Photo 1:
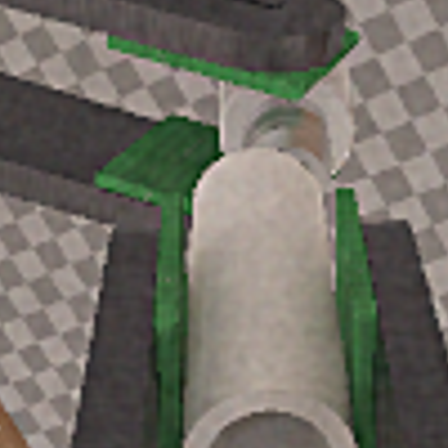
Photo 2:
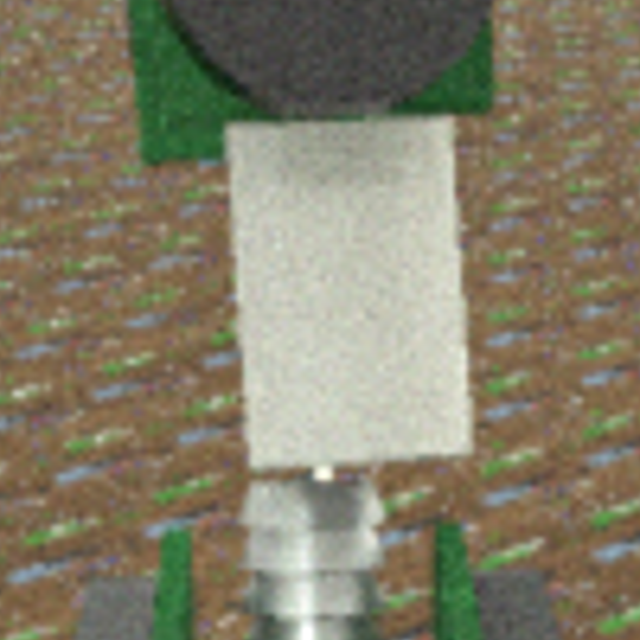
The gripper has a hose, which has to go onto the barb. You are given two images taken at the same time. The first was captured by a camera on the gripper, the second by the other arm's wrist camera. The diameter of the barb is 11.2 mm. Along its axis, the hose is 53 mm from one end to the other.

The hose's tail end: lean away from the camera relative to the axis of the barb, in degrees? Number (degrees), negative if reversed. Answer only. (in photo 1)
-2
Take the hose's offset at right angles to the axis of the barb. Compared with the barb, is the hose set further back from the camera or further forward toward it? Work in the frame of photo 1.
Further back
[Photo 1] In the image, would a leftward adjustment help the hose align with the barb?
No
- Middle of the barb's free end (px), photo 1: (289, 178)
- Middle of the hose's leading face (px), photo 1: (257, 206)
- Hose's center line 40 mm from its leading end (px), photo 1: (266, 386)
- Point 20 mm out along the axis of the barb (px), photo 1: (294, 262)
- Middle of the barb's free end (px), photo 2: (311, 481)
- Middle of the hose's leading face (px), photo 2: (361, 462)
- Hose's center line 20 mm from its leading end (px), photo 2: (342, 184)
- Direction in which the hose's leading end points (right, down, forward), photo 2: [0.07, 1.00, 0.03]
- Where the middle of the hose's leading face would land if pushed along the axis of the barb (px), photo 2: (361, 481)
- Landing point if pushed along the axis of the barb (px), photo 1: (257, 201)
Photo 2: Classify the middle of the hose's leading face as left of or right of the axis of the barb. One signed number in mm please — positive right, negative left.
4
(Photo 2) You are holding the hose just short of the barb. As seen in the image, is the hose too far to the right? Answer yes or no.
Yes
